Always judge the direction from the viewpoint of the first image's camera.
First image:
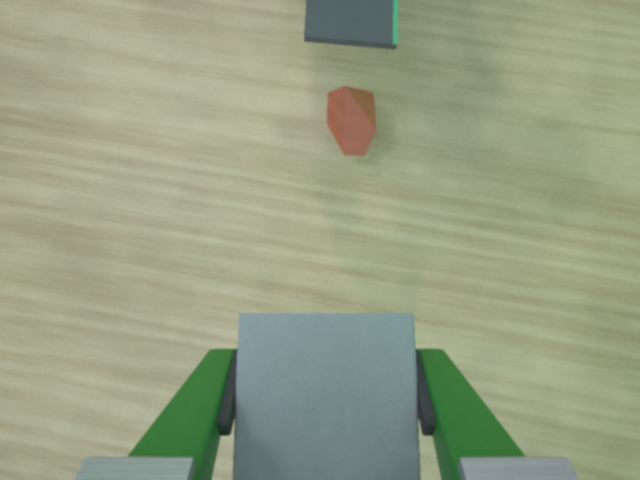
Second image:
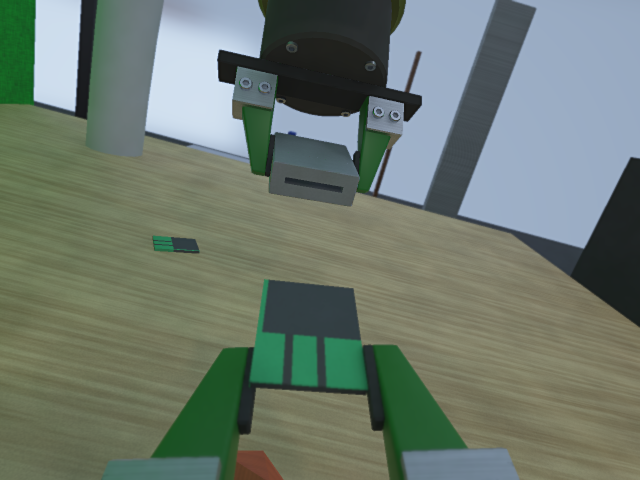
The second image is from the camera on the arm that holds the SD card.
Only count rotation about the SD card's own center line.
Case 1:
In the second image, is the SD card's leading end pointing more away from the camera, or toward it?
Away
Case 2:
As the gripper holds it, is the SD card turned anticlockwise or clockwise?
Anticlockwise
